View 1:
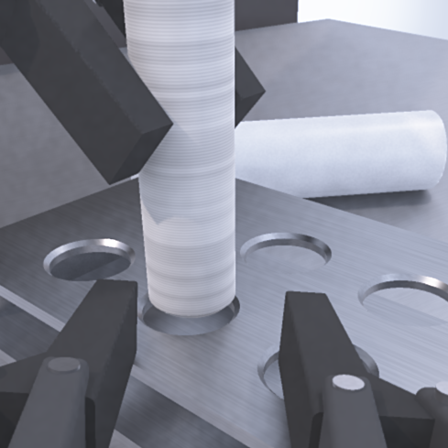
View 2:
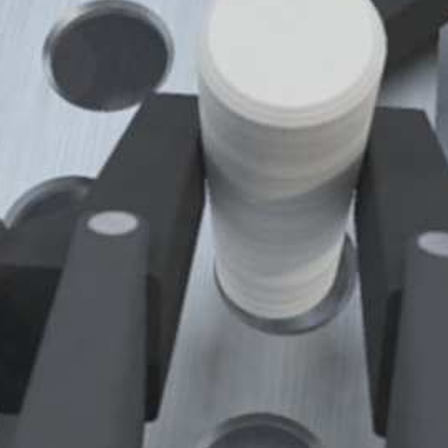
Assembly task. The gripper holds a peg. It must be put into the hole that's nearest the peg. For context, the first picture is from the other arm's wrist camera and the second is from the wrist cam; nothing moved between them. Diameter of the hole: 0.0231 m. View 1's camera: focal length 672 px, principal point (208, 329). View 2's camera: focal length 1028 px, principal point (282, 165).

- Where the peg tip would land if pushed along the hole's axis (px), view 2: (275, 265)
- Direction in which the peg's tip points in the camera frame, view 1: [0.03, 0.84, 0.55]
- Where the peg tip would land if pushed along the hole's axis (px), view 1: (192, 303)
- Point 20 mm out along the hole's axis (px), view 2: (289, 224)
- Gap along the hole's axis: 1.3 mm
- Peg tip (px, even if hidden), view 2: (276, 263)

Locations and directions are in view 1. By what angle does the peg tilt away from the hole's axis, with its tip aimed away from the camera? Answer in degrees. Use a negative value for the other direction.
0

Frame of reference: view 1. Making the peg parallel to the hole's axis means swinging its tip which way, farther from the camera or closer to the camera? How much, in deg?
0°
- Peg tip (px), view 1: (192, 298)
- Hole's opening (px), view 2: (286, 265)
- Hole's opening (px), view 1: (188, 306)
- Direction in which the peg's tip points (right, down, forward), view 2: [-0.03, 0.42, 0.91]
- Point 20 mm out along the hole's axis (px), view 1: (184, 232)
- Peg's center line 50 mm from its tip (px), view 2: (283, 138)

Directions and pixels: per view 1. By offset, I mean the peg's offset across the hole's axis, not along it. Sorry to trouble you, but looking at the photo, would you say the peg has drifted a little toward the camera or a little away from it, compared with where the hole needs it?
away

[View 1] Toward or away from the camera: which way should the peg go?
Toward the camera

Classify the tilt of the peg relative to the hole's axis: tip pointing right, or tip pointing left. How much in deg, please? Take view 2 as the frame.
0°
